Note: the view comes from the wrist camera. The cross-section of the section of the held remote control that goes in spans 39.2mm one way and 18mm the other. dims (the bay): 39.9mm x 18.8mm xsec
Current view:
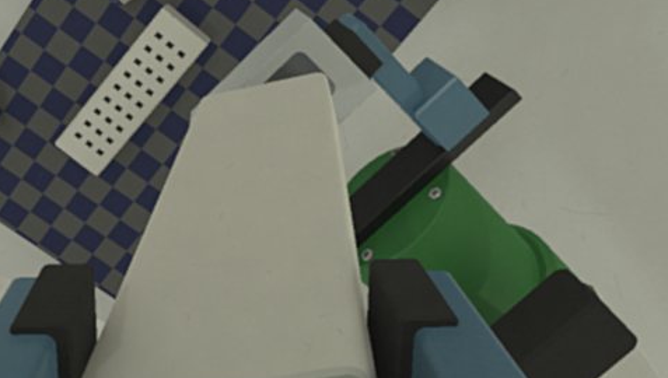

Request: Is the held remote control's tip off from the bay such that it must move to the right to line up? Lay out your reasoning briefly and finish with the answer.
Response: Tip at (268, 111), bay at (275, 110)
Gap along the axis ≈ 16.6 mm
Pushed straight in, it lands at (264, 100)
Its miss has a component of 11.7 px to the left
Scale that way ≈ 3.05 px/mm
Offset = 11.7 / 3.05 = 3.8 mm
Final answer: yes
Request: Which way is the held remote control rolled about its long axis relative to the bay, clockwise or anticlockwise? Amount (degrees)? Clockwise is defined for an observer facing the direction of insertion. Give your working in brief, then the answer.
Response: Across its tip, its midline runs from (208, 123) to (329, 98)
Matched to the bay, that would run from (224, 150) to (313, 70)
So it's rolled about 31° clockwise
Final answer: 31° clockwise
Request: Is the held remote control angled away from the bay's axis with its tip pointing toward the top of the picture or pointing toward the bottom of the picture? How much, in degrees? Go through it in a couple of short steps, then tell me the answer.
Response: Tip at (268, 111)
50 mm back along its center line: (259, 180)
If it were straight, that would be at (284, 159)
The difference has a component of 21.0 px toward the bottom of the picture
At about 4.08 px/mm, that's 21.0 / 4.08 = 5.1 mm
Its back end leans asin(5.1 / 50) = 6° that way, so its tip points toward the top of the picture
Final answer: 6° up
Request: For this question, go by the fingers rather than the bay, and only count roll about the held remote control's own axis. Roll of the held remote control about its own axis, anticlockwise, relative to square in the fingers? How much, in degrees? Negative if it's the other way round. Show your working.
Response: Across its tip, its midline runs from (208, 123) to (329, 98)
Square in the fingers, that would run from (206, 109) to (330, 113)
So it's rolled about 14° anticlockwise
Final answer: +14
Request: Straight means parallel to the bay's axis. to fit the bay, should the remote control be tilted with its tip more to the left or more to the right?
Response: left
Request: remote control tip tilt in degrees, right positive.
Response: 7
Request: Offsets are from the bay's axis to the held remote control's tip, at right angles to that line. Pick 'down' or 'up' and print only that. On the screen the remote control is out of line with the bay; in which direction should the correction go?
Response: down
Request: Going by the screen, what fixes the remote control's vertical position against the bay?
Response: Bring it lower
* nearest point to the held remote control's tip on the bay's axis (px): (280, 122)
